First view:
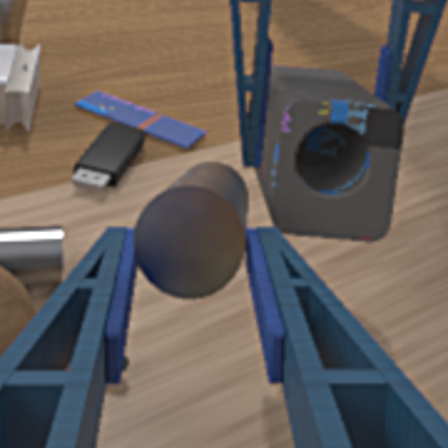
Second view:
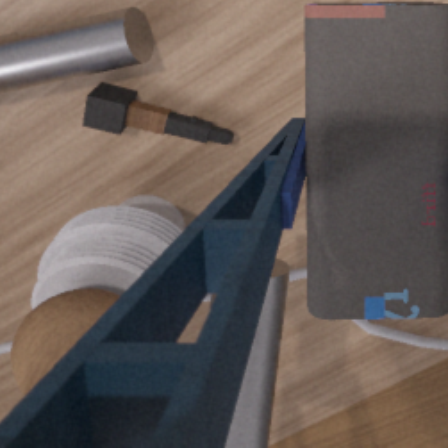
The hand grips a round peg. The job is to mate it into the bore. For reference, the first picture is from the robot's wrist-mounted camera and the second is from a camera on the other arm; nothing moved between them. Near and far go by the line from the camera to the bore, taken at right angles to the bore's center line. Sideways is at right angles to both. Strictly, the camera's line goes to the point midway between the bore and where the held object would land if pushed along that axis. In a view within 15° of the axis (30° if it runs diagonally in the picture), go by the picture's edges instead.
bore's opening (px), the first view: (333, 160)
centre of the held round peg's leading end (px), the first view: (212, 198)
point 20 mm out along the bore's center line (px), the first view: (350, 181)
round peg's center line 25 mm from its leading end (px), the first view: (206, 210)
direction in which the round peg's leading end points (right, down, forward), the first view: [0.08, 0.06, 1.00]
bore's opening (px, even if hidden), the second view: (373, 280)
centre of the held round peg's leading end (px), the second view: (253, 265)
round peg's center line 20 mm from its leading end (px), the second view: (242, 344)
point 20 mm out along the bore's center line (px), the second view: (373, 358)
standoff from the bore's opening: 2.5 mm
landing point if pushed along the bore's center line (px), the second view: (253, 256)
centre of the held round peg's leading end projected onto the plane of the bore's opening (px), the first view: (211, 195)
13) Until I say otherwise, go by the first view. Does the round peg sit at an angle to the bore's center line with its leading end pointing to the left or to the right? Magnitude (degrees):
0.6° right
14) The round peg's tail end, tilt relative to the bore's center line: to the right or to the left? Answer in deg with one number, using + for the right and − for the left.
-0.6
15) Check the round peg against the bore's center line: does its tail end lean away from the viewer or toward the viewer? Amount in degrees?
13.4° toward
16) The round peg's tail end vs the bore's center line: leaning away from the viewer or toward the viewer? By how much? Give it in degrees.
13.4° toward
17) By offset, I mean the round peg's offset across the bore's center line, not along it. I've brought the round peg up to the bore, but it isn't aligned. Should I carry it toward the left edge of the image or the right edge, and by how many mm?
The right edge, 34.6 mm
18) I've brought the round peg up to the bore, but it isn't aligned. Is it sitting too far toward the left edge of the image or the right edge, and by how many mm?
The left edge, 34.6 mm
